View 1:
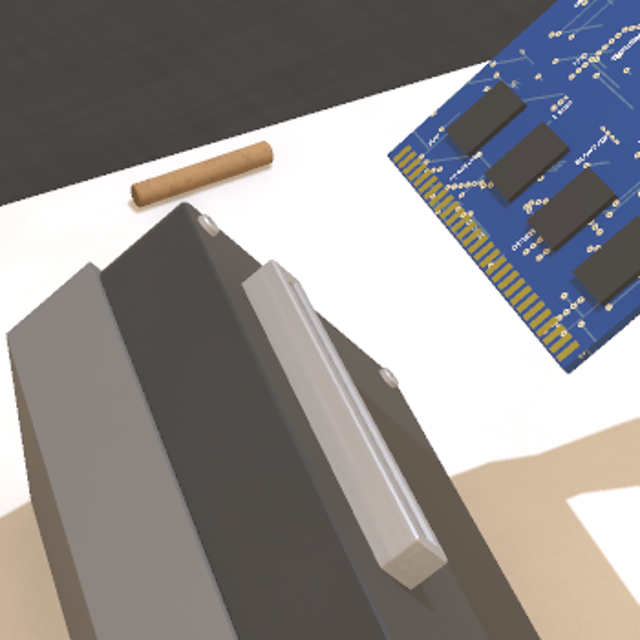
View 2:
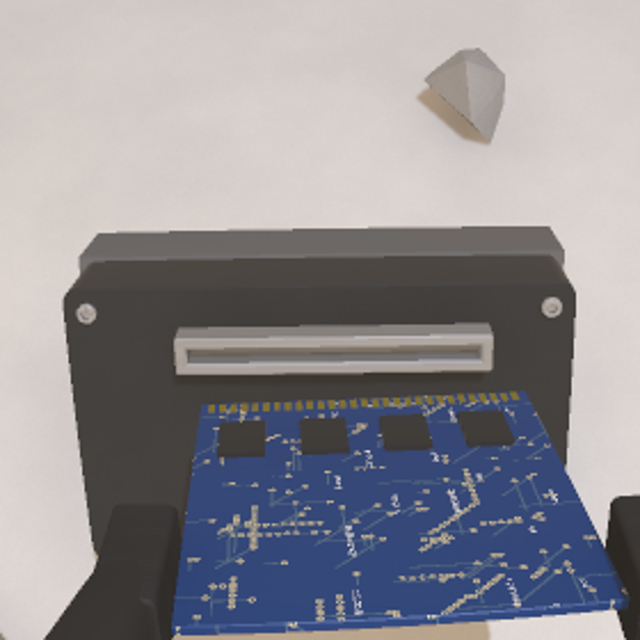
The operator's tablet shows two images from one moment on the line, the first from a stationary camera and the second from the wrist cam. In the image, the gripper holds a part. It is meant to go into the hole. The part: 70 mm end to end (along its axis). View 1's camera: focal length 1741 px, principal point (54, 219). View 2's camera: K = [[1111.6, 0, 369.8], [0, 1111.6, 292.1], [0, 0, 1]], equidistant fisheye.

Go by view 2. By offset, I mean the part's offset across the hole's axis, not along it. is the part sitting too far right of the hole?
yes

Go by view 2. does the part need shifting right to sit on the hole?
no

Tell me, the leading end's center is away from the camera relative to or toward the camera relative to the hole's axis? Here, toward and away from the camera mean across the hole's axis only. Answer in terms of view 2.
toward

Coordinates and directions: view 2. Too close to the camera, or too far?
Too close.

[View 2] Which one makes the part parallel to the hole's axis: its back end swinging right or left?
left

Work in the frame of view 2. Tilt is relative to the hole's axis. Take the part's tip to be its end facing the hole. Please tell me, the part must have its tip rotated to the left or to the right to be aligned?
To the right.

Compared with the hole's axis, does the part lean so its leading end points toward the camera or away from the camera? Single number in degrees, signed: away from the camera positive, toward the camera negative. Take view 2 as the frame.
0

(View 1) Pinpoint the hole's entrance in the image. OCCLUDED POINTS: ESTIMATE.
(353, 396)

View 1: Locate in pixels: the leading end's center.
(469, 255)

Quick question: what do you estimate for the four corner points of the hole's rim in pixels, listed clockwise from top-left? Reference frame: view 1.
(285, 273), (295, 282), (433, 542), (422, 533)

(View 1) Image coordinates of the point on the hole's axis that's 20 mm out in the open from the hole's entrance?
(453, 316)

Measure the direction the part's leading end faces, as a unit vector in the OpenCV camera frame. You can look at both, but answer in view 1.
[-0.71, 0.67, 0.21]

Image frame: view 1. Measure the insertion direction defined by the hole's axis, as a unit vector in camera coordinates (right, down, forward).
[-0.72, 0.64, 0.27]

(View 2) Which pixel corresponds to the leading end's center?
(364, 402)

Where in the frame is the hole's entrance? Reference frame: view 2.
(333, 356)

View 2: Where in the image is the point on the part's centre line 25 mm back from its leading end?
(376, 464)

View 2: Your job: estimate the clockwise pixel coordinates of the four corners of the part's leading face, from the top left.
(206, 404), (519, 391), (519, 398), (207, 411)

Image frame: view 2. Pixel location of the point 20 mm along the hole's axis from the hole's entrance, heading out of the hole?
(331, 394)

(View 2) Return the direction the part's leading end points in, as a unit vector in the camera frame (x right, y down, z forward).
[-0.08, -0.32, 0.94]

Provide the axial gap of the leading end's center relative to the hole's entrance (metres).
0.0276 m

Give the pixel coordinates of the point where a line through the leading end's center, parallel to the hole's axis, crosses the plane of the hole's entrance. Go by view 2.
(363, 347)

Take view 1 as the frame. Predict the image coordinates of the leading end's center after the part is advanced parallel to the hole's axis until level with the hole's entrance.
(332, 364)
